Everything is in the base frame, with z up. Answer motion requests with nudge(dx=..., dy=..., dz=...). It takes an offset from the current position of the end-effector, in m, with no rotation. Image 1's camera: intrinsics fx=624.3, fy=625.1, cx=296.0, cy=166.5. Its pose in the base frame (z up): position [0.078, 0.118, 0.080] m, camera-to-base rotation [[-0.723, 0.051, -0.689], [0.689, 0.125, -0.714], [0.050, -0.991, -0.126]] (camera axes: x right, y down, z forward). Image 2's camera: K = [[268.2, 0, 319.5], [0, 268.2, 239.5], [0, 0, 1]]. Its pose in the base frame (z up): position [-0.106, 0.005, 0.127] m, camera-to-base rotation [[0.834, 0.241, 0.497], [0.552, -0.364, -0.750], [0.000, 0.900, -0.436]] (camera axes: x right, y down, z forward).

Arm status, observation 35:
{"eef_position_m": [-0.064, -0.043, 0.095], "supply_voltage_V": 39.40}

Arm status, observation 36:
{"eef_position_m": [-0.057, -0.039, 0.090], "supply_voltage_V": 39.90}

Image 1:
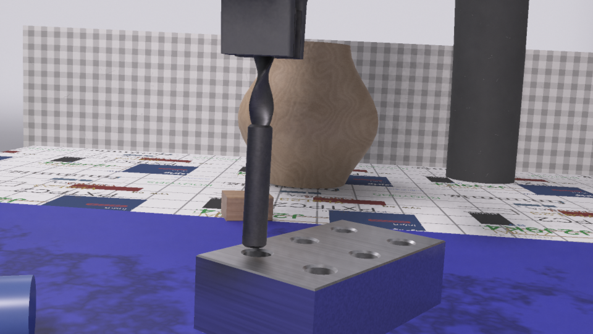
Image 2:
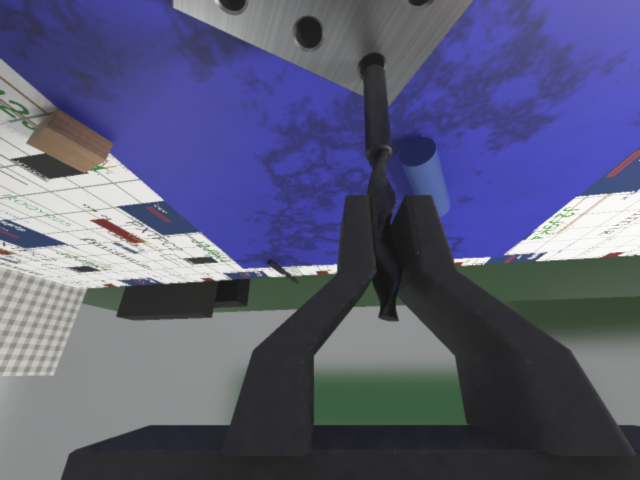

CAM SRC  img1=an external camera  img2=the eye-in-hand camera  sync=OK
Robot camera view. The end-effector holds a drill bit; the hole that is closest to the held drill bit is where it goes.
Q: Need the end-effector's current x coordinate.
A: -0.057
